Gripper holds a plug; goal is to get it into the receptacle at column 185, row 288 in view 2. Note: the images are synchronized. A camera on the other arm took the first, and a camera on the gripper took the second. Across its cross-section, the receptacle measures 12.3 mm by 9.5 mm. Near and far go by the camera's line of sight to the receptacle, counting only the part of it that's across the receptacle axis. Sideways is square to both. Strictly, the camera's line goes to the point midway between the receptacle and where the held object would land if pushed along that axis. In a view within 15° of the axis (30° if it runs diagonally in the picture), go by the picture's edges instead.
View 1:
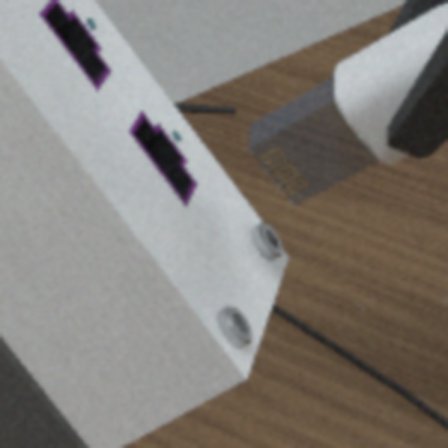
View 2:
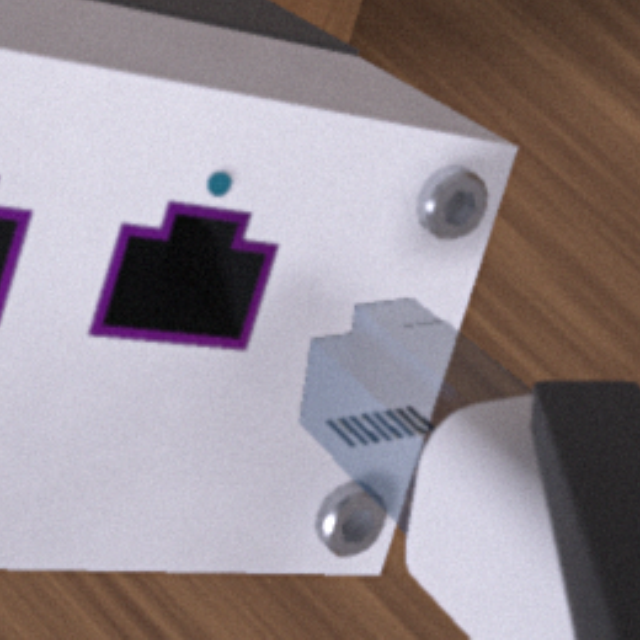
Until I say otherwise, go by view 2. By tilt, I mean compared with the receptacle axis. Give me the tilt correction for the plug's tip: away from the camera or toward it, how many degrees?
Away from the camera, 2°

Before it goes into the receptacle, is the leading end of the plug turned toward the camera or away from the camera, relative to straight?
toward

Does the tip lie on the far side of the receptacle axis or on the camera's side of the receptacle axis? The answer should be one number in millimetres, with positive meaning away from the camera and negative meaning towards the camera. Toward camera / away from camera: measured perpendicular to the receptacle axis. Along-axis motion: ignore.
8

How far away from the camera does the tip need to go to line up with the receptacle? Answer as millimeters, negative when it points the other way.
-8

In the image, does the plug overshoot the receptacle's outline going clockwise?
No.

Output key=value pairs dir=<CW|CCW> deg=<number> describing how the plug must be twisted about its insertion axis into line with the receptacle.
dir=CW deg=12

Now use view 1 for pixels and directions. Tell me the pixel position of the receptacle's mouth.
[163, 158]

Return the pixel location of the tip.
[272, 165]

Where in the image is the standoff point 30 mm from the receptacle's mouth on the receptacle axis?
[333, 49]

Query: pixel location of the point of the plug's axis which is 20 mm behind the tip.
[392, 99]

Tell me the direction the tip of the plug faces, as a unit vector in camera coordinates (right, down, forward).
[-0.75, 0.46, 0.48]

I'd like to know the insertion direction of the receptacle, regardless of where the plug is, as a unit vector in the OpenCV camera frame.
[-0.73, 0.49, 0.47]

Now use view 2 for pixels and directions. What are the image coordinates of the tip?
[371, 369]

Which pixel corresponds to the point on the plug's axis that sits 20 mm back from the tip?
[546, 526]

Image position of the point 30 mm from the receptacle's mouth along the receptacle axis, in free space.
[392, 498]

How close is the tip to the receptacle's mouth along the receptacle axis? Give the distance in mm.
13 mm

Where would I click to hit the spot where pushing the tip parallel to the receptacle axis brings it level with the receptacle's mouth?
[290, 296]

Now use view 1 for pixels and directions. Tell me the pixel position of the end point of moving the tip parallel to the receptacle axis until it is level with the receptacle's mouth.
[202, 208]

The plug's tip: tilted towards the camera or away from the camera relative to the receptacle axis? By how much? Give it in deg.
Away, 1°
